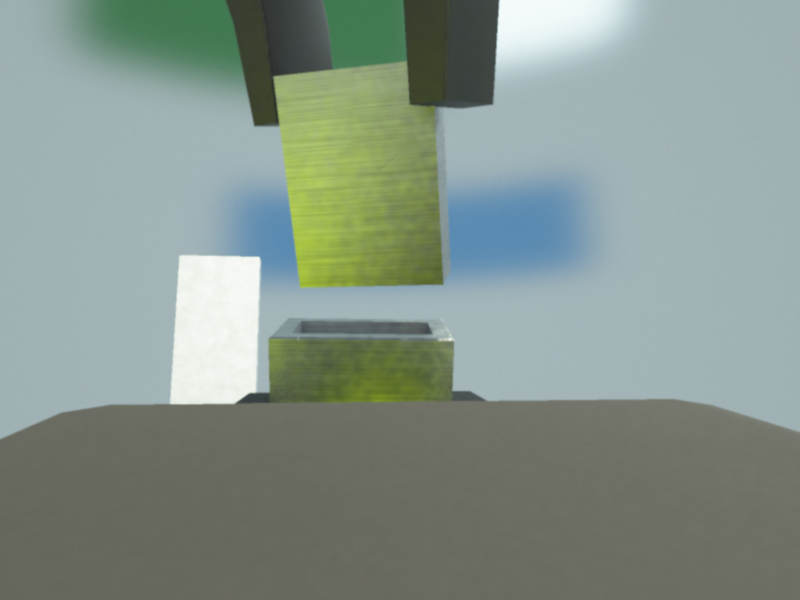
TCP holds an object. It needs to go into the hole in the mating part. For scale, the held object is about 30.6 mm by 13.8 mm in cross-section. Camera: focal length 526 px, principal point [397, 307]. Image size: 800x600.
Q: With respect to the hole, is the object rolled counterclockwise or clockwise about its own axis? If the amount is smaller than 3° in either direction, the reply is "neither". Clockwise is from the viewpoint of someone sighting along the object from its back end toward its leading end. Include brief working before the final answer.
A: Across its leading end, its midline runs from [311, 280] to [447, 276]
Matched to the hole, that would run from [307, 284] to [447, 273]
So it's rolled about 13° clockwise
Answer: Clockwise
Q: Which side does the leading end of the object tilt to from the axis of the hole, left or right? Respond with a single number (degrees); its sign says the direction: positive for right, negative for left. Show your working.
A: Leading end at [377, 278]
30 mm back along its center line: [365, 134]
If it were straight, that would be at [378, 136]
The difference has a component of 13.5 px left
At about 4.85 px/mm, that's 13.5 / 4.85 = 2.8 mm
Its back end leans asin(2.8 / 30) = 5° that way, so its leading end points right
Answer: 5
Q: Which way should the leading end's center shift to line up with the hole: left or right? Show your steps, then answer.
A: Leading end at [377, 278], hole at [363, 327]
Gap along the axis ≈ 12.2 mm
Pushed straight in, it lands at [376, 333]
Its miss has a component of 13.3 px right
Scale that way ≈ 4.38 px/mm
Offset = 13.3 / 4.38 = 3.0 mm
Answer: Left
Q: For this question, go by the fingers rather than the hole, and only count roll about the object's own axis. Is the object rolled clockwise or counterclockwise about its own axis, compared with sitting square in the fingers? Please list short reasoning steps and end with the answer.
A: Across its leading end, its midline runs from [311, 280] to [447, 276]
Square in the fingers, that would run from [324, 274] to [438, 283]
So it's rolled about 21° counterclockwise
Answer: Counterclockwise
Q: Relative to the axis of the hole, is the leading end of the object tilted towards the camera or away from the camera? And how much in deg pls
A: 6° away
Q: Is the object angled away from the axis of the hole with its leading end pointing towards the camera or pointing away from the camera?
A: Away
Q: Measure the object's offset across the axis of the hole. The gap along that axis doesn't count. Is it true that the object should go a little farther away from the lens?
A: Yes
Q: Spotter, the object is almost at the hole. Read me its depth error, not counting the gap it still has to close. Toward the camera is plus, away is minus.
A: +6.6 mm
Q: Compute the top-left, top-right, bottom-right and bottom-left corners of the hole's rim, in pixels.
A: [301, 321], [427, 322], [433, 334], [291, 333]
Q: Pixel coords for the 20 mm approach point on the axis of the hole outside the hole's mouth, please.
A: [364, 241]
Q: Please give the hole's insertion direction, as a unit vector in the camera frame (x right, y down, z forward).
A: [-0.02, 0.99, 0.16]
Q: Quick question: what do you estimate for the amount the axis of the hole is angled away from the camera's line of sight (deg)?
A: 79
